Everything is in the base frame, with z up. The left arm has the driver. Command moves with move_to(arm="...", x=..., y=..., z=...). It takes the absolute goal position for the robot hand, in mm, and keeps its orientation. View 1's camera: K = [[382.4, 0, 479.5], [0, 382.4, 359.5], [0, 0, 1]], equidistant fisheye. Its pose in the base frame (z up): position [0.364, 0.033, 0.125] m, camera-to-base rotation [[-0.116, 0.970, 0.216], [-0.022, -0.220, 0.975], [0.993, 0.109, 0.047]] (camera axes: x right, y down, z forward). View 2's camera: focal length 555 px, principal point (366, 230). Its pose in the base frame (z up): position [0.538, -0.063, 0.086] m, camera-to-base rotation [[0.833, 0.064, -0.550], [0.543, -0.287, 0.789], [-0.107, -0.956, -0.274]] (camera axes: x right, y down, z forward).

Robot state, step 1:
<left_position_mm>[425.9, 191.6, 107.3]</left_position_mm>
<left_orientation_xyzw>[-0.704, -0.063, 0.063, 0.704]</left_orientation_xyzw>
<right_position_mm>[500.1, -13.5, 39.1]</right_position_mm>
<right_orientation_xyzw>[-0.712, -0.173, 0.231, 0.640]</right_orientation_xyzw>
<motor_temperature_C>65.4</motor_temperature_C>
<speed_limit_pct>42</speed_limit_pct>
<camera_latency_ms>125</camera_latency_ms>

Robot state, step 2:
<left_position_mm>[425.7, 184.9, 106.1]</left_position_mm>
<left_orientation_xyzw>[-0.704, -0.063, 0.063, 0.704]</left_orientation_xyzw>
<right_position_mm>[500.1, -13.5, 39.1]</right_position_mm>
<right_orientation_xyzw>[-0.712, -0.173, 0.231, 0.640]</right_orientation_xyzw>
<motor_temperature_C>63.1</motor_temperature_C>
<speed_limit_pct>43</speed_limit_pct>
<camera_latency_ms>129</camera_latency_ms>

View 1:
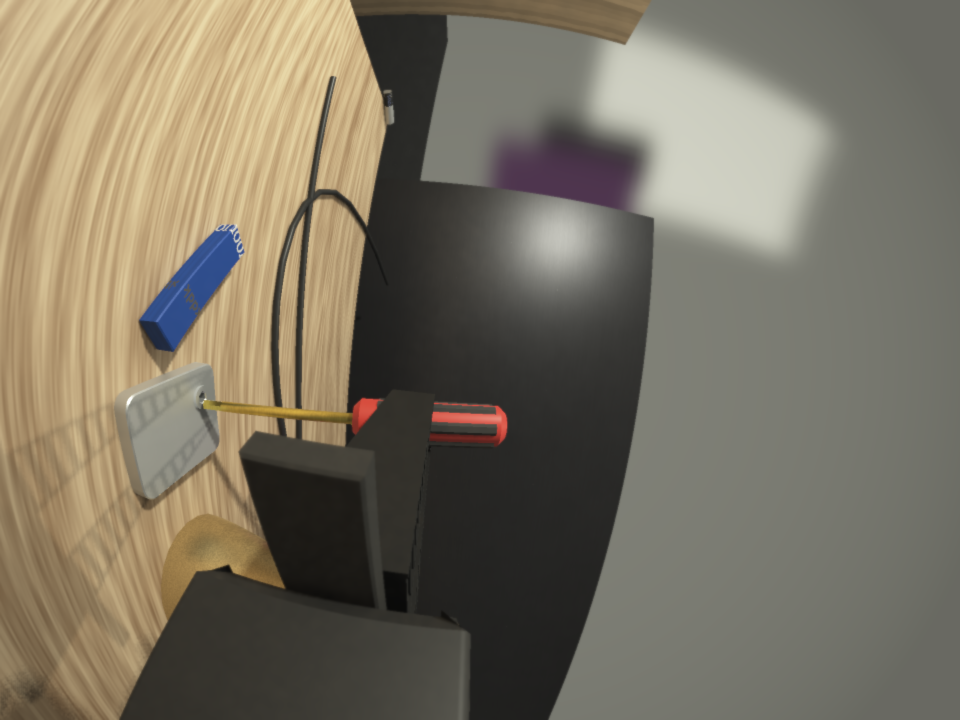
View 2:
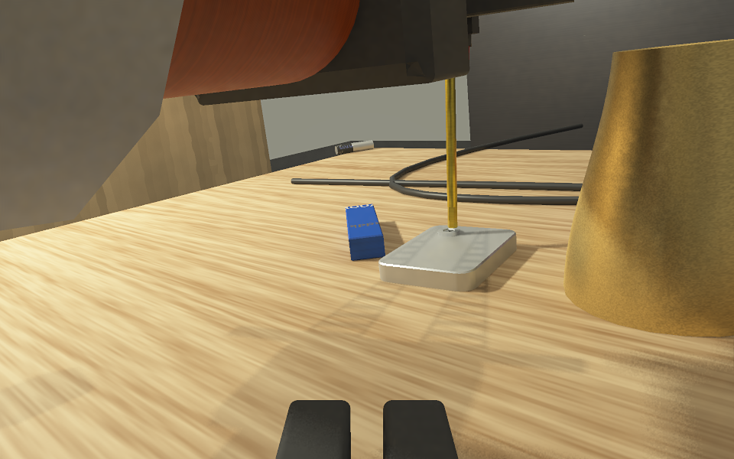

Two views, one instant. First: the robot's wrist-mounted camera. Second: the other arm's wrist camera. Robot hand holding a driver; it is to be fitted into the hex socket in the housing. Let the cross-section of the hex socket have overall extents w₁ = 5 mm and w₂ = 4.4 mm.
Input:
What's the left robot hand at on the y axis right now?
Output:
184.9 mm

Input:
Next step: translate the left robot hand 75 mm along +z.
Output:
move_to(arm="left", x=425.7, y=184.9, z=181.1)
